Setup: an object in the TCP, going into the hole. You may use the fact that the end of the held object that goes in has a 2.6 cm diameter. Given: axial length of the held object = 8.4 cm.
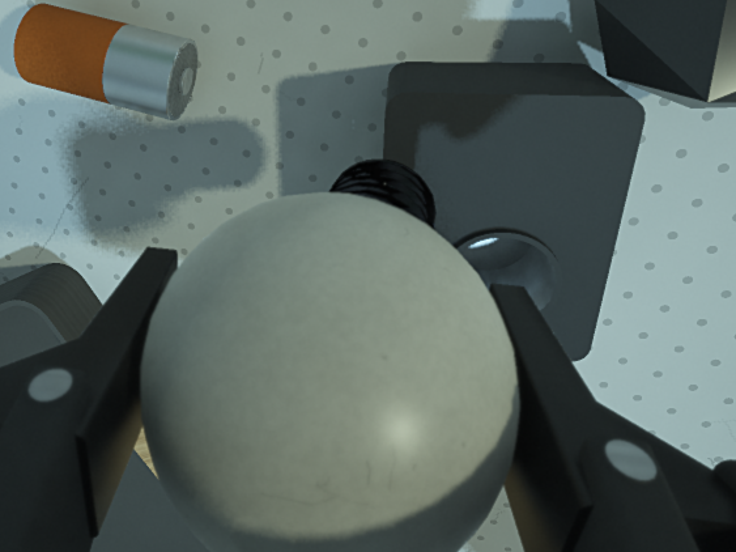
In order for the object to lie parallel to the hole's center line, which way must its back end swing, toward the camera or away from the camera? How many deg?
away, 2.7 degrees
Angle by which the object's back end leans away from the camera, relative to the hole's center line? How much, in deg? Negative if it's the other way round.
-2.7
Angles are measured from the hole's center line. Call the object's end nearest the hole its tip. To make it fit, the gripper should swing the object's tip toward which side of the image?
Left
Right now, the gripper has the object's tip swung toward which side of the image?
Right
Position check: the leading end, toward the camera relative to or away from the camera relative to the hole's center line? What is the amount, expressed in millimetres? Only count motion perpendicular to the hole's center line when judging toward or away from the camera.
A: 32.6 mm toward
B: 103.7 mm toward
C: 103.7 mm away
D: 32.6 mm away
A
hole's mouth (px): [500, 281]
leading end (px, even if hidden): [381, 206]
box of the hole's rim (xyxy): [447, 237, 556, 323]
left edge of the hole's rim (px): [448, 285]
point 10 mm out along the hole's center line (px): [507, 305]
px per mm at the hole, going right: 4.0
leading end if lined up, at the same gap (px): [508, 311]
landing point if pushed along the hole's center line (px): [383, 184]
